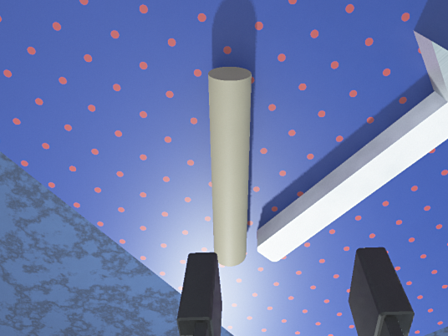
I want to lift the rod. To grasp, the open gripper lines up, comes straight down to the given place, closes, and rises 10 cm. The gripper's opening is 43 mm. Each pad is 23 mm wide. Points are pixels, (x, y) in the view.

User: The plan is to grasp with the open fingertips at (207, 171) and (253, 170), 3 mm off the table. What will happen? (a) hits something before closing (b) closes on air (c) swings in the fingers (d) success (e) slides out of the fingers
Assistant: d
